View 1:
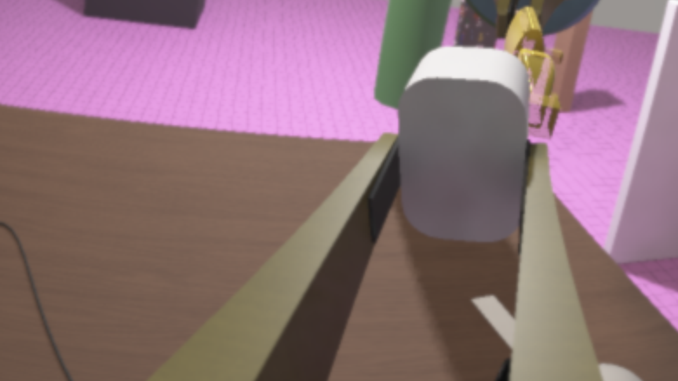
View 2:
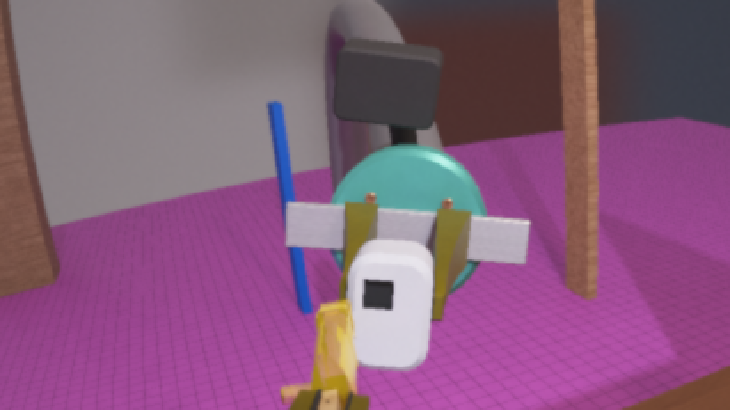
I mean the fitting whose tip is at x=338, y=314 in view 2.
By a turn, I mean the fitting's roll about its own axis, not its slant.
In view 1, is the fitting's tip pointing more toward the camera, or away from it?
Toward
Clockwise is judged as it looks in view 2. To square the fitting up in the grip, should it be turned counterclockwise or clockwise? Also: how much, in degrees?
12° clockwise
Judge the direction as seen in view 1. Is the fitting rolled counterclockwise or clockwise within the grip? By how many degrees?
12° clockwise
